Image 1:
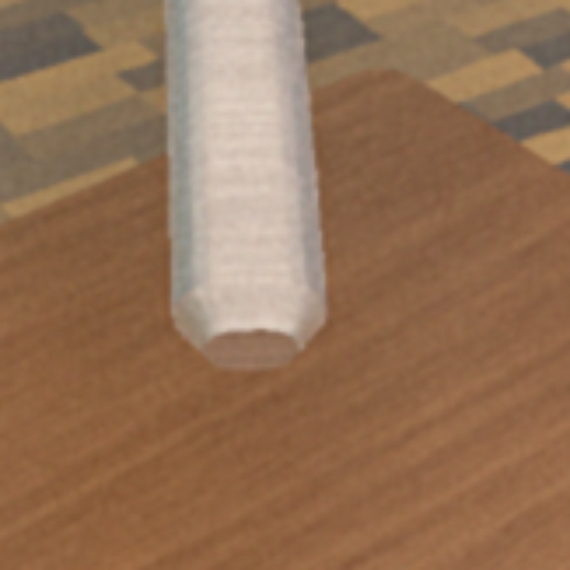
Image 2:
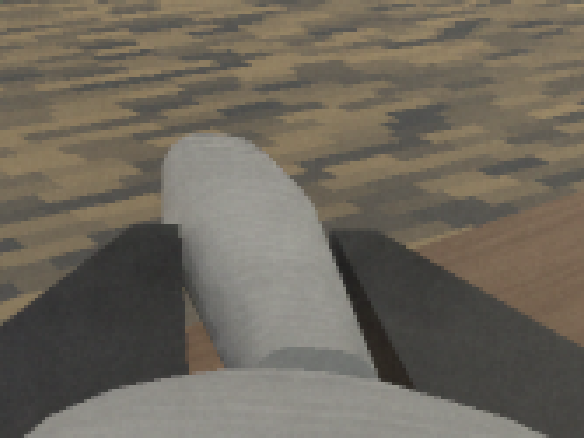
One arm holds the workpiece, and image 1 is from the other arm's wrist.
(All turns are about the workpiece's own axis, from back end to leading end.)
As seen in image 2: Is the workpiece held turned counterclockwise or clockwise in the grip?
Clockwise
